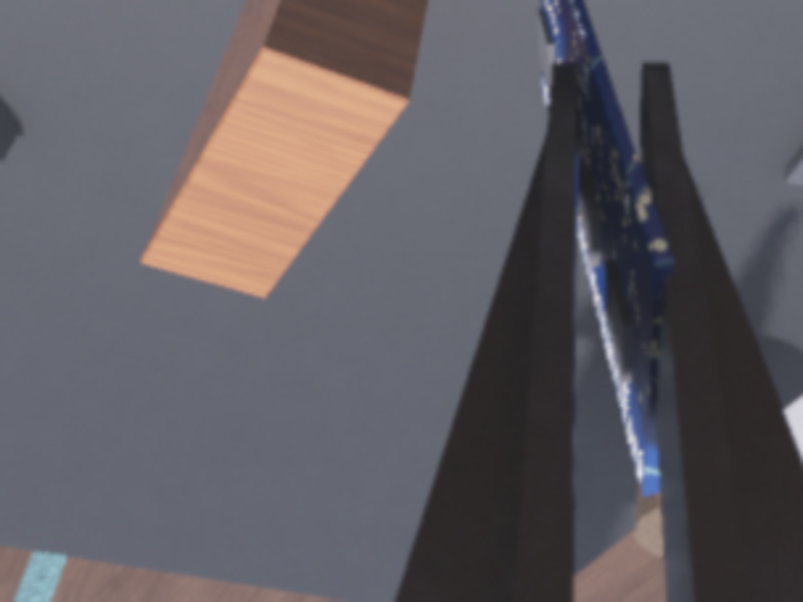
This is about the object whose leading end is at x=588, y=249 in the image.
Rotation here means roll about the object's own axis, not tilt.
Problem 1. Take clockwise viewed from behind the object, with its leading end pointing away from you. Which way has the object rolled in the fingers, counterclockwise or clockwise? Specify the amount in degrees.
counterclockwise, 12°
